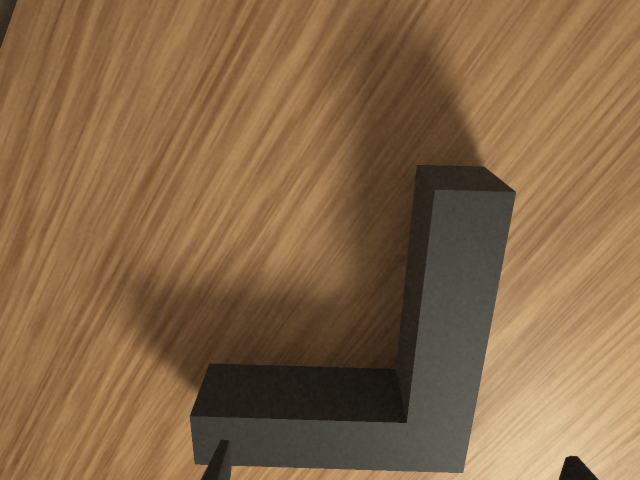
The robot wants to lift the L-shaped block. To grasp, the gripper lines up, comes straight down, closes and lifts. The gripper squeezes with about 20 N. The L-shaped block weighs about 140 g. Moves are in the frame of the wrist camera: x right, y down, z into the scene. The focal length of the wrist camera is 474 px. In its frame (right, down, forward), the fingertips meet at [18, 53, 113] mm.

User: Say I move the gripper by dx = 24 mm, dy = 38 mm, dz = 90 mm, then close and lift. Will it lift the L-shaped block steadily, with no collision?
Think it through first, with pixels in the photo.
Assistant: Open fingertips: [326, 449] and [510, 458]
Their height above the table: 18 mm
Way in: a finger hits the L-shaped block at [322, 468].
Answer: No

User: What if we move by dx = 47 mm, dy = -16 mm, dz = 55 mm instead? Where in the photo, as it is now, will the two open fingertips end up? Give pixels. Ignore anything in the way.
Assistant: [393, 340] and [615, 350]
